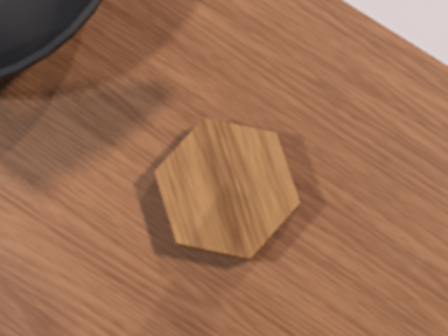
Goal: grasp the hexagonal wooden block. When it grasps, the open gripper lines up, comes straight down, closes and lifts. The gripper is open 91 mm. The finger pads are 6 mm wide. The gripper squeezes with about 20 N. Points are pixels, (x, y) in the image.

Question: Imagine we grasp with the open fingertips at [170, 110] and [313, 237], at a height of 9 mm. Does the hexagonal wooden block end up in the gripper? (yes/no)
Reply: yes
